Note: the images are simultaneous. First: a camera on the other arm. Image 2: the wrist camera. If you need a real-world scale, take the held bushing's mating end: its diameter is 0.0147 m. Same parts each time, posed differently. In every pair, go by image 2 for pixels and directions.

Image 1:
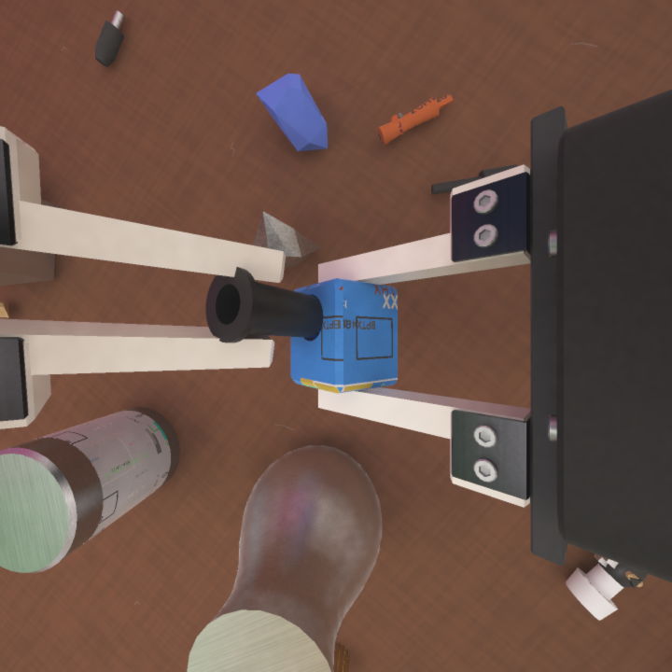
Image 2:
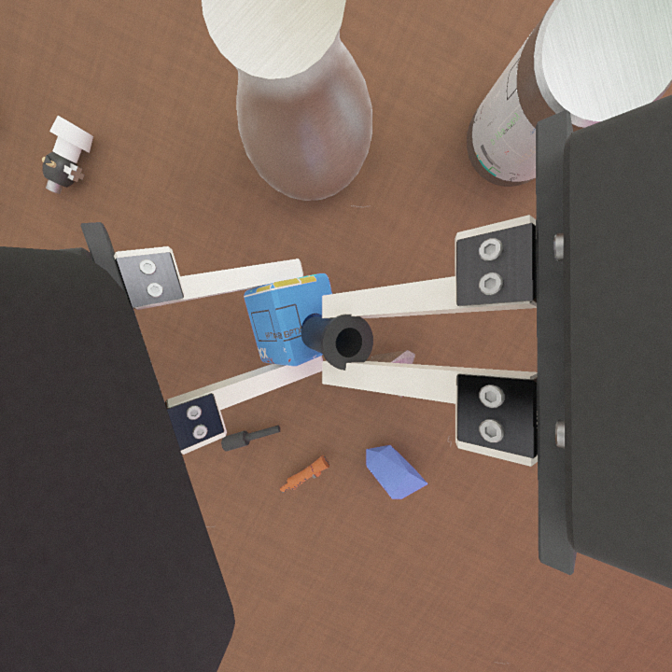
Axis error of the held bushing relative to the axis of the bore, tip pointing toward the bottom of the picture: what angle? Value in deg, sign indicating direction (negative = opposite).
-7
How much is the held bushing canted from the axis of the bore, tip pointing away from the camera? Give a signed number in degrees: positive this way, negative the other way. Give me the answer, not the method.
16
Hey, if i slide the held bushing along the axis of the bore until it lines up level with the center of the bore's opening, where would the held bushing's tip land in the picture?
(313, 333)

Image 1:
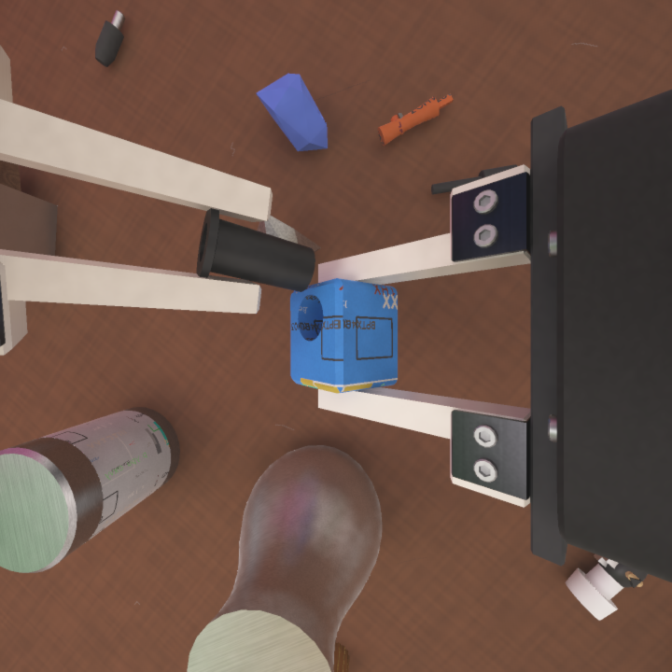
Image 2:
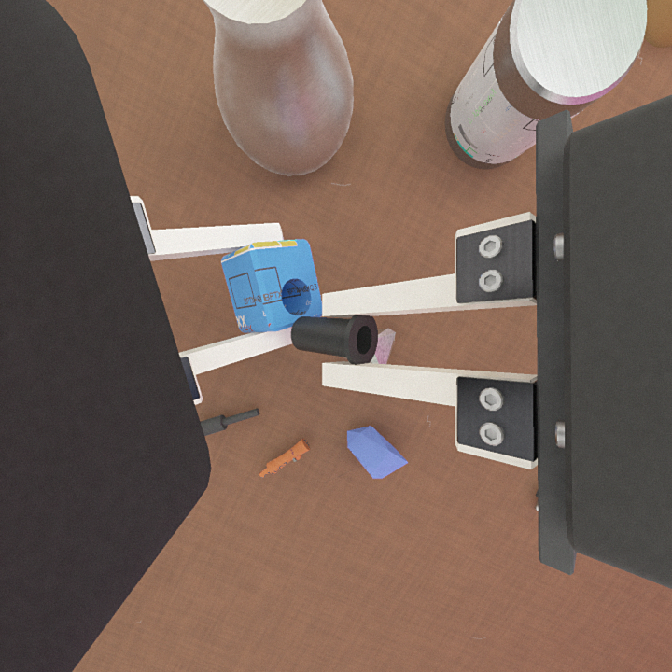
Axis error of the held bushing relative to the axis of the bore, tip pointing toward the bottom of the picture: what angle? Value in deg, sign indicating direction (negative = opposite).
-6
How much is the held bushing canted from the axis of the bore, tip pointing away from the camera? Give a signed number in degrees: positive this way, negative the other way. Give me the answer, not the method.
-6
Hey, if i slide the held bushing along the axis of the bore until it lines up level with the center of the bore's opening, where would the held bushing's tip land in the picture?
(295, 333)
